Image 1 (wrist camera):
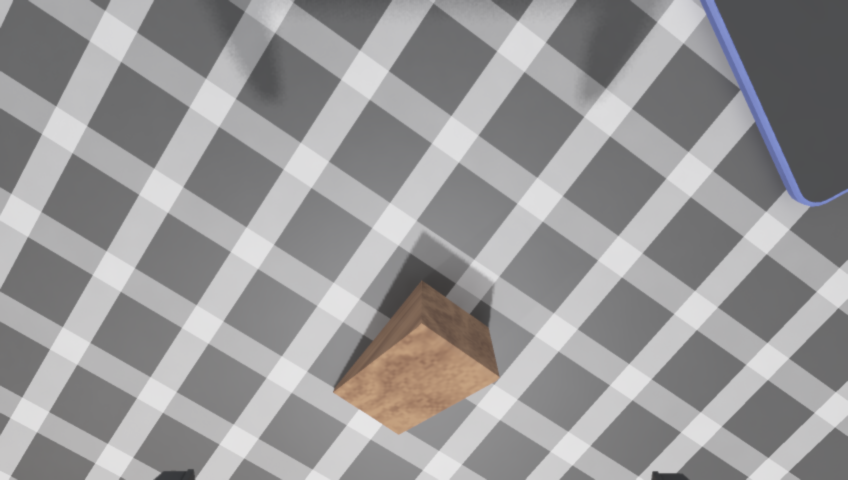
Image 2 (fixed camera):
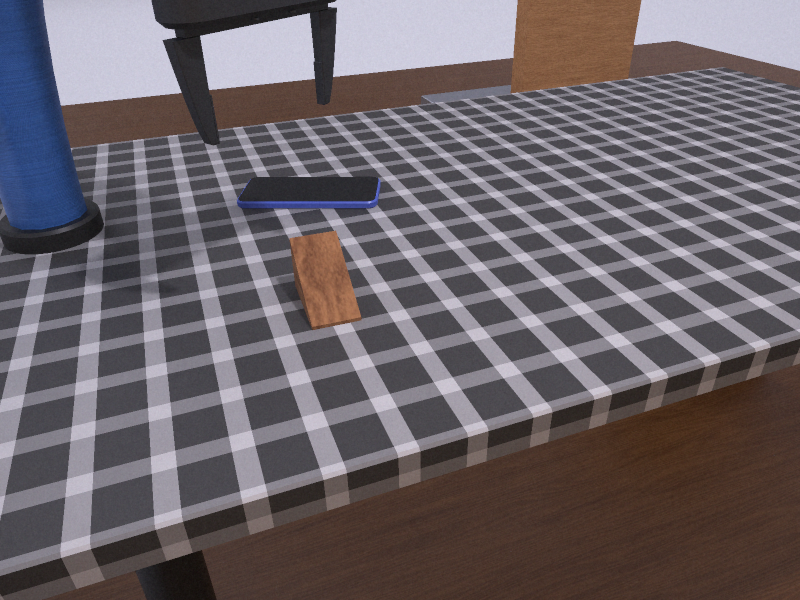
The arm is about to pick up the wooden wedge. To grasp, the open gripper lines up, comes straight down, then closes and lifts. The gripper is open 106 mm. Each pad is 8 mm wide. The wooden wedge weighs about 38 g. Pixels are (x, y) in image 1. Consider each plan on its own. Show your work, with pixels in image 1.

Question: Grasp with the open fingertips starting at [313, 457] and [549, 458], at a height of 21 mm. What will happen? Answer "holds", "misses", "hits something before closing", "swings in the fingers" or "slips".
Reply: Way in: clear.
Between the pads: nothing. They close 15 mm short of it.
Answer: misses

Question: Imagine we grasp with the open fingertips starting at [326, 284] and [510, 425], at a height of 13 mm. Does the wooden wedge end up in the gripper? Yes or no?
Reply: Way in: clear.
The fingers overlap it by 20 mm from their tips.
Width at the pads: 38 mm
Once gripped, the pads press on it head-on.
Weight: about 38 g
Center of mass: [422, 359], 1 mm horizontally from the middle of where it's gripped
The pads can hold that.
Answer: Yes

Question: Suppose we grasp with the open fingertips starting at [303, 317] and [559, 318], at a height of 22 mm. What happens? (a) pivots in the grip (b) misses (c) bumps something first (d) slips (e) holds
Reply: Way in: clear.
The fingers overlap it by 22 mm from their tips.
They meet a corner or a slope.
That's too steep for friction to hold.
Answer: d

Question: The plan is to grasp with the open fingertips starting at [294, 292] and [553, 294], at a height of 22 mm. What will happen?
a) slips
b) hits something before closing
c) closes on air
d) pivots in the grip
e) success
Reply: Way in: clear.
The fingers overlap it by 22 mm from their tips.
They meet a corner or a slope.
That's too steep for friction to hold.
Answer: a

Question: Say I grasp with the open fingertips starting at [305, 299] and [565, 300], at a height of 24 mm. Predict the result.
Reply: Way in: clear.
The fingers overlap it by 20 mm from their tips.
They only catch its edge, so the first finger pushes it aside.
Answer: A finger catches its edge, and pushes it aside.

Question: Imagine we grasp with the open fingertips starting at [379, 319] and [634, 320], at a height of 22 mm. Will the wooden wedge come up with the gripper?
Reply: Way in: clear.
The fingers overlap it by 22 mm from their tips.
They only catch its edge, so the first finger pushes it aside.
Answer: No
